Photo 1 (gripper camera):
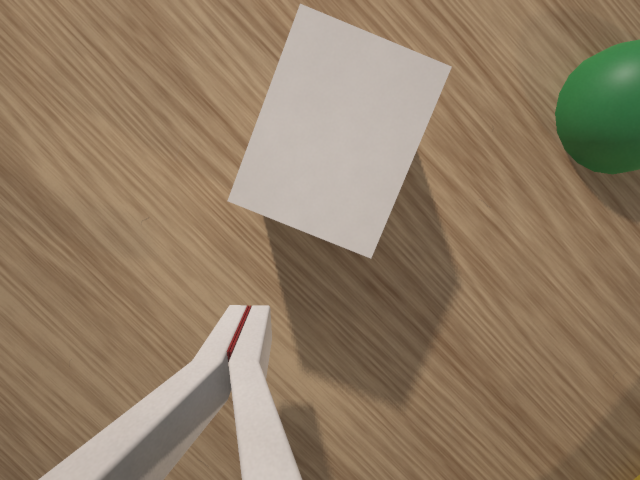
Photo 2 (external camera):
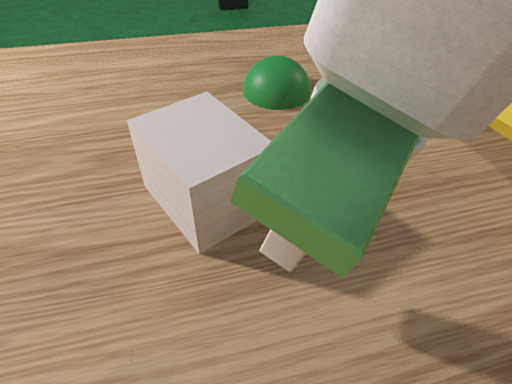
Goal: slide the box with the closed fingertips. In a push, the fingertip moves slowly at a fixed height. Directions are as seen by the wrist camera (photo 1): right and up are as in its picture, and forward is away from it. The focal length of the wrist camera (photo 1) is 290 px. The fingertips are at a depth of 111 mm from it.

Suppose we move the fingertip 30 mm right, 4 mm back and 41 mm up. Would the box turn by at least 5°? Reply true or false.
true
